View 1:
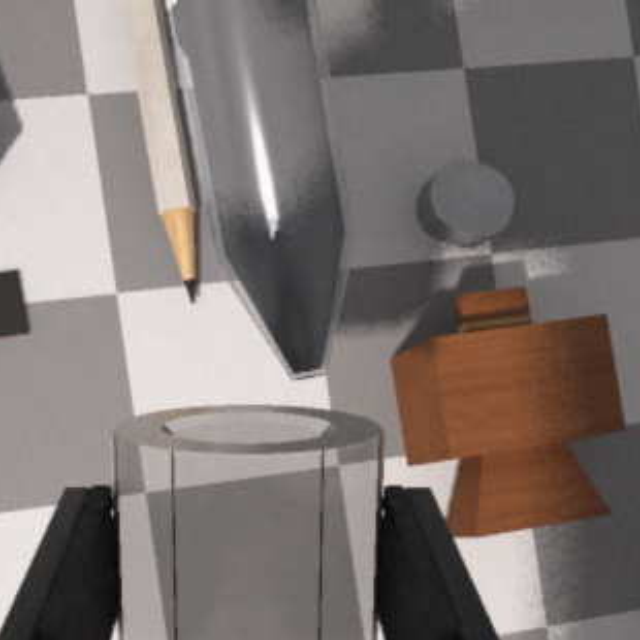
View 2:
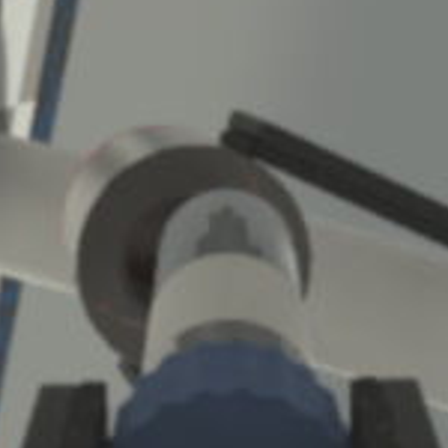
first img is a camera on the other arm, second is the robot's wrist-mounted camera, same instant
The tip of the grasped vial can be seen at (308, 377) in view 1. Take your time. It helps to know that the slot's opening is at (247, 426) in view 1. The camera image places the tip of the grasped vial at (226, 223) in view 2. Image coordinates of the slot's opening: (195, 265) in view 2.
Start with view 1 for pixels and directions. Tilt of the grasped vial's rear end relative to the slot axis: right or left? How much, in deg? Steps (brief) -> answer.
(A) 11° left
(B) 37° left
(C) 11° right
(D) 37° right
Tip at (308, 377)
30 mm back along its center line: (264, 128)
If it were straight, that would be at (312, 120)
The difference has a component of 48.0 px left
At about 8.49 px/mm, that's 48.0 / 8.49 = 5.7 mm
Its rear end leans asin(5.7 / 30) = 11° that way, so its tip points right
Answer: A

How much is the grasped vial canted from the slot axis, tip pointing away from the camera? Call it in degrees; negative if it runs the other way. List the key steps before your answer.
If it were straight, the grasped vial would be seen about 82° from end-on
It's seen about 86° from end-on
Its rear end leans 86 - 82 = 4° away from the camera, so its tip points toward the camera
Answer: -4
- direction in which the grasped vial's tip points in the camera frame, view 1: [0.19, 0.97, 0.17]
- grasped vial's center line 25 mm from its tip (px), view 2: (226, 276)
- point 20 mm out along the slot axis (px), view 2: (215, 288)
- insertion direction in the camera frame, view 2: [-0.14, -0.23, 0.96]
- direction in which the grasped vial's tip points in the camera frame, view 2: [0.01, -0.37, 0.93]
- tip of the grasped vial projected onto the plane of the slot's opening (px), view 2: (219, 218)
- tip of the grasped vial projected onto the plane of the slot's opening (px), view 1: (308, 426)

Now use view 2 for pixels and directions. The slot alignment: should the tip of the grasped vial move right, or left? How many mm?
3.5 mm left
